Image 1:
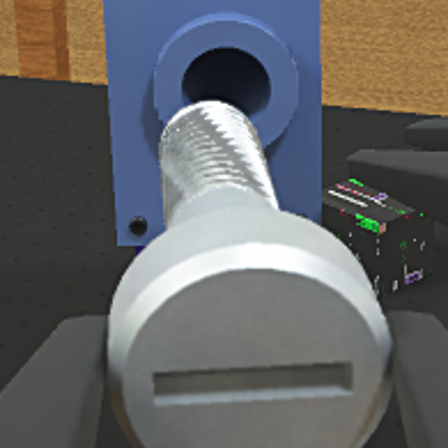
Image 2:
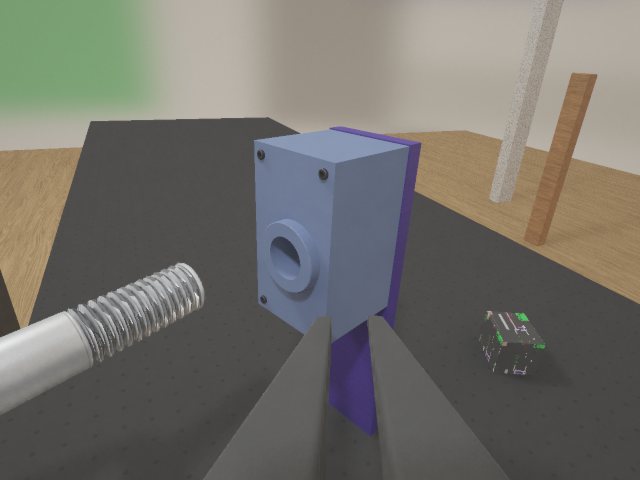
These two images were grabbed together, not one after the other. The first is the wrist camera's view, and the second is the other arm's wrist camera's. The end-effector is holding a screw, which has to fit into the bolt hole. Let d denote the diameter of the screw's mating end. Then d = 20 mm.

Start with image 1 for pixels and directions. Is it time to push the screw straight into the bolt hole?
Not yet. Swing the screw's rear end 5° to the left, pivoting on its tip. Shift the screw 3.3 mm to the right and 2.6 mm further from the camera. Then guide it straight in.
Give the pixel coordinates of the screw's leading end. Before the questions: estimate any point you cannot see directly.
[209, 146]
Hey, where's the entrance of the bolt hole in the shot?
[225, 90]
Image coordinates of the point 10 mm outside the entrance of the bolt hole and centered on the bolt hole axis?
[225, 103]
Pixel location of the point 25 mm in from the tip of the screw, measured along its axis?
[218, 198]
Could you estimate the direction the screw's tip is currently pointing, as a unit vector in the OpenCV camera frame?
[-0.03, -0.32, 0.95]
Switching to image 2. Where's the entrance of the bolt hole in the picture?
[284, 258]
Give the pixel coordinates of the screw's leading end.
[190, 285]
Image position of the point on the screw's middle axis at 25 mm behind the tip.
[127, 315]
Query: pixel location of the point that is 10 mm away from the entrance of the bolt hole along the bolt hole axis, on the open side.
[267, 265]
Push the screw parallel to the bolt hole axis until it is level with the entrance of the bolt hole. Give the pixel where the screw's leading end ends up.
[280, 250]
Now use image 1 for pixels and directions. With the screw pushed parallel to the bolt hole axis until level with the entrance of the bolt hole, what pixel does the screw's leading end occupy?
[212, 79]
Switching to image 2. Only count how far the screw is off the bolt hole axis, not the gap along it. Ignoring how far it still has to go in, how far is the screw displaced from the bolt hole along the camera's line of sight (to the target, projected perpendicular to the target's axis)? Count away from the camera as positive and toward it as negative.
+1.0 mm
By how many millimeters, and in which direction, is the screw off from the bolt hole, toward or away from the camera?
1.0 mm away from the camera
